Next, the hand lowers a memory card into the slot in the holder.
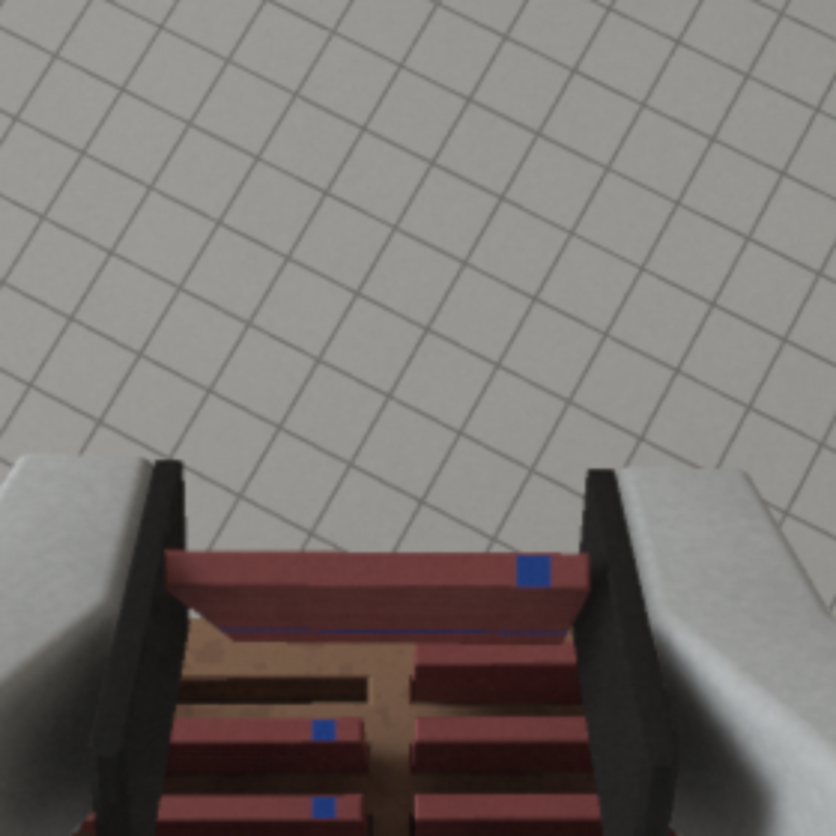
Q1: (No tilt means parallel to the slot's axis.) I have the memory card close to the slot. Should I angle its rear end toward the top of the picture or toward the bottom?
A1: Top

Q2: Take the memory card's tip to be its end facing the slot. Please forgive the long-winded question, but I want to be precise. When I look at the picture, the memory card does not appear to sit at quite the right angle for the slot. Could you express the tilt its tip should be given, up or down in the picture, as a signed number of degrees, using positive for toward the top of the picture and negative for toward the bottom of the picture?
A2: -5°

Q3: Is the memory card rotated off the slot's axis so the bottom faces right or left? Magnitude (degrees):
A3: Right, 2 deg

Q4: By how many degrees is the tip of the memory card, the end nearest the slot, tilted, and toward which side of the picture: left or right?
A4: 2° to the right

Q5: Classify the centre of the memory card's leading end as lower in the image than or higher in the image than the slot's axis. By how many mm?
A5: Lower, 1.5 mm

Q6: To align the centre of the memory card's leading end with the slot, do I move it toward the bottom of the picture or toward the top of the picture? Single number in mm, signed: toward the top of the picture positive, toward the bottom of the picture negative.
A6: 1.5

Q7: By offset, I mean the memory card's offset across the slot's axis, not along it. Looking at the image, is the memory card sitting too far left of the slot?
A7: No

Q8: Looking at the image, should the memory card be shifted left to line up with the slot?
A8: Yes

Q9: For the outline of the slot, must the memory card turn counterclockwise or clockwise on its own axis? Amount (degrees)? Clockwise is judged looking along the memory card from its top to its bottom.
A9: Counterclockwise, 1 deg

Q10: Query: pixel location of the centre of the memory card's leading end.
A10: (397, 629)

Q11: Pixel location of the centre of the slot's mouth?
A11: (239, 690)

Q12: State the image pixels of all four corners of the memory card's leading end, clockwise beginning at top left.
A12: (235, 614), (561, 616), (561, 645), (235, 642)

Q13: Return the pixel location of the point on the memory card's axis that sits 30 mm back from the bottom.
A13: (377, 574)

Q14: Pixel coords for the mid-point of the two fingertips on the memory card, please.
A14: (383, 547)

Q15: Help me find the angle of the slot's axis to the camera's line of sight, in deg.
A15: 11 deg

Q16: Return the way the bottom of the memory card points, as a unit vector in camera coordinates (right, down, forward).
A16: [0.04, 0.11, 0.99]

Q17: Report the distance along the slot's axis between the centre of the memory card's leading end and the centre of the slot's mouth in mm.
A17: Hard to tell when looking along the axis: roughly 22 to 40 mm. A look from the side would help.

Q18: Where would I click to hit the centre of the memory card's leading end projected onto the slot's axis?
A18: (193, 609)

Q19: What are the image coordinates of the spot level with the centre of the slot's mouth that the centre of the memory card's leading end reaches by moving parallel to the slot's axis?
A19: (399, 706)
